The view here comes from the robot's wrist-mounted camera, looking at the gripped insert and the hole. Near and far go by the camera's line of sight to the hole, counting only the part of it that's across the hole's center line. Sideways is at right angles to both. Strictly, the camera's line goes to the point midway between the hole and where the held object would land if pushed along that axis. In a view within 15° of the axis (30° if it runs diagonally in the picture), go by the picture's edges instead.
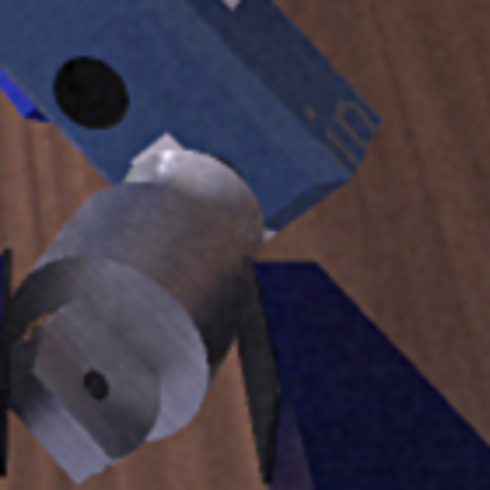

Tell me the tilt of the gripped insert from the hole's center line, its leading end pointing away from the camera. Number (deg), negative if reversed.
0.0
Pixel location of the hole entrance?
(90, 93)
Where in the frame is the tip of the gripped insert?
(208, 189)
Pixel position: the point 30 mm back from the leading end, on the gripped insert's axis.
(97, 362)
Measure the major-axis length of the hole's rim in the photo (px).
82 px
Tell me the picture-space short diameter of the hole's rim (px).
67 px
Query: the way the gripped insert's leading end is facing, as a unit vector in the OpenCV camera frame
[0.39, -0.35, 0.85]
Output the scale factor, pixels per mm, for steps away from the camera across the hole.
8.0
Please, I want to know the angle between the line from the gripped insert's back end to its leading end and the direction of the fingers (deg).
22.9°
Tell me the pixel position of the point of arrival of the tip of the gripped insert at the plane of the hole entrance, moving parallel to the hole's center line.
(238, 142)
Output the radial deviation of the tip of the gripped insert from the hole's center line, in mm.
16.2 mm
